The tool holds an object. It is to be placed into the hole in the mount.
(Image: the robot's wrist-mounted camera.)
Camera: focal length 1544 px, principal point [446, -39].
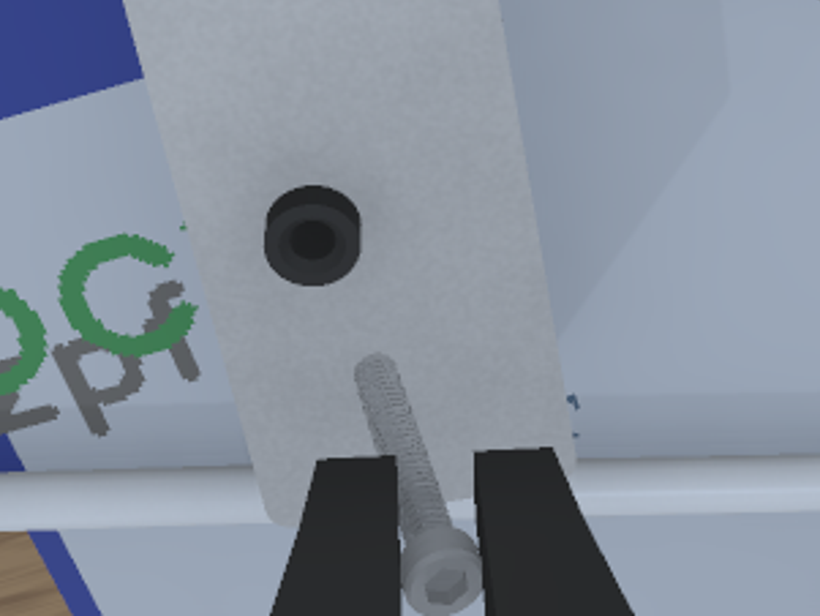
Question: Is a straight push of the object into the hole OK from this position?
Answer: Not yet. Swing the object's tail end 11 deg left and 3 deg farther from the camera, pivoting on its tip. Shift the object 5.8 mm left and 8.7 mm closer to the camera. Then slide it straight in.
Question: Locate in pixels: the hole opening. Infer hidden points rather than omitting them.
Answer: [312, 246]
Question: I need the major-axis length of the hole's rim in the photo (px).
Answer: 47
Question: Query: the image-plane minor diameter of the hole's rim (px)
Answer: 39
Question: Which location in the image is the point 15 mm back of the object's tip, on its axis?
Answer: [410, 479]
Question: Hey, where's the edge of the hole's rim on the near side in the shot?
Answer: [312, 226]
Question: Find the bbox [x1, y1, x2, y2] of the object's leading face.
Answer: [353, 352, 395, 389]
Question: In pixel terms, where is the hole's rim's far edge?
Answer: [312, 265]
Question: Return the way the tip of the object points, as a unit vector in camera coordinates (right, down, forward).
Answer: [-0.24, -0.34, 0.91]
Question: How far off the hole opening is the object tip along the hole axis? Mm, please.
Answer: 6.6 mm
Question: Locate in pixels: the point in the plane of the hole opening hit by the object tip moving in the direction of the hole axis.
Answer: [373, 325]
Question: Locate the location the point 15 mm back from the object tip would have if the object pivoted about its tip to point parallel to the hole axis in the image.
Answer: [376, 490]
